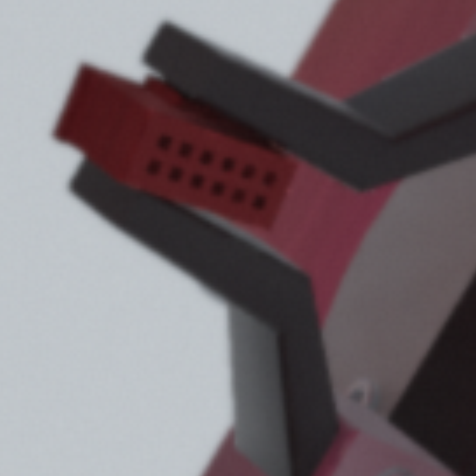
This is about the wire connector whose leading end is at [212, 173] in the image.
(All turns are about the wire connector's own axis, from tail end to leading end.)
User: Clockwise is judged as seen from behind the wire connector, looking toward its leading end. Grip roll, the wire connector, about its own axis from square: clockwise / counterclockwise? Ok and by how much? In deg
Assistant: 9° clockwise
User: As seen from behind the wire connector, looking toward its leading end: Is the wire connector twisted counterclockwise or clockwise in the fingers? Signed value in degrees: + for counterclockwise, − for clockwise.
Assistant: -9
